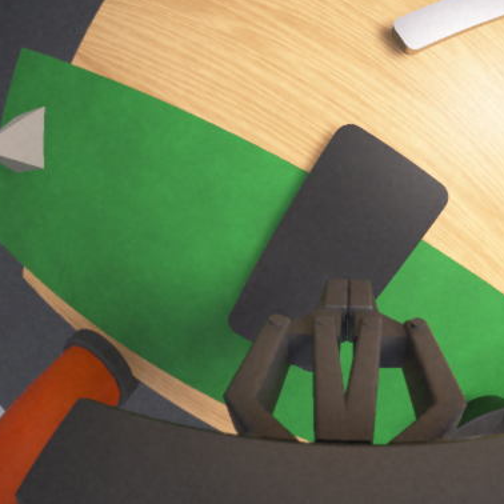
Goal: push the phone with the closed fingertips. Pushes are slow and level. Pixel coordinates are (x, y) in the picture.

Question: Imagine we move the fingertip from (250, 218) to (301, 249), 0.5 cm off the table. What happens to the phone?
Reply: It slides along with almost no turn.
